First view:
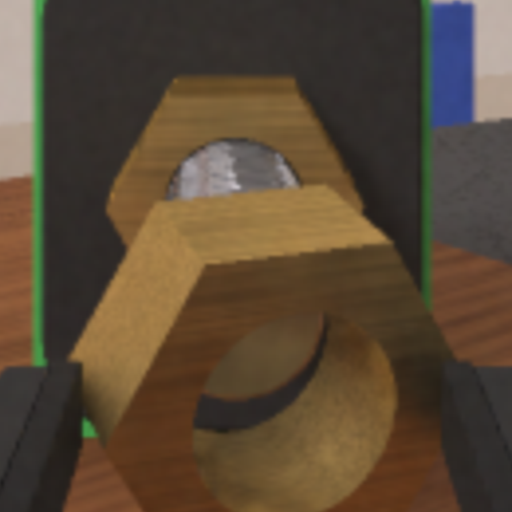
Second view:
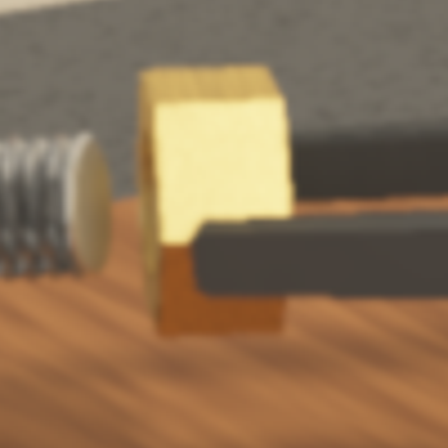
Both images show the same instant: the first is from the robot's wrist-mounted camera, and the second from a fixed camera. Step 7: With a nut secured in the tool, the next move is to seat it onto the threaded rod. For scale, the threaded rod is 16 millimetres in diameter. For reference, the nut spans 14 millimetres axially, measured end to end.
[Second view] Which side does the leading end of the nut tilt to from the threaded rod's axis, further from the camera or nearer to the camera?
nearer
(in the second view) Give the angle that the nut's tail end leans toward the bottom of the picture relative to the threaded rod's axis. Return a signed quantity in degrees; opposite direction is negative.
1
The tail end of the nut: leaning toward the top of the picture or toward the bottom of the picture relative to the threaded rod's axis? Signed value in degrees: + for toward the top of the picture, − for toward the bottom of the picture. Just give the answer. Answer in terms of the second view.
-1
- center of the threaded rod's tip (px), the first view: [237, 314]
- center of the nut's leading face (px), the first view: [238, 339]
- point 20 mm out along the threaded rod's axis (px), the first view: [239, 406]
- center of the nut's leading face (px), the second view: [148, 203]
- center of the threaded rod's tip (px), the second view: [94, 206]
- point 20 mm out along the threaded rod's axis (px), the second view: [276, 197]
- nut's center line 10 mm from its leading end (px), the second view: [241, 200]
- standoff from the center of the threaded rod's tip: 6 mm
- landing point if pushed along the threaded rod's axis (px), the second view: [94, 206]
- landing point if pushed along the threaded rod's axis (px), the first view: [237, 315]
